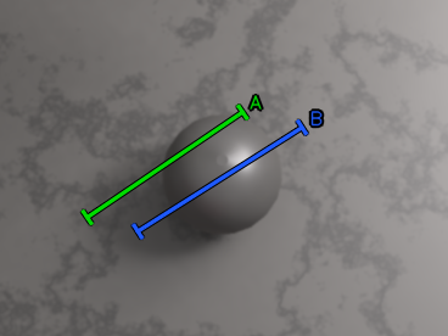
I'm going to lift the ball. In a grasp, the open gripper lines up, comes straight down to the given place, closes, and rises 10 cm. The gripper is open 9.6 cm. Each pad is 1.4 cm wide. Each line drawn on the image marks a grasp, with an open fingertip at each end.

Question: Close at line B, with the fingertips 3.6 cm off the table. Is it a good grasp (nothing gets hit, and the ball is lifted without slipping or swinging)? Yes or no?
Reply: Yes
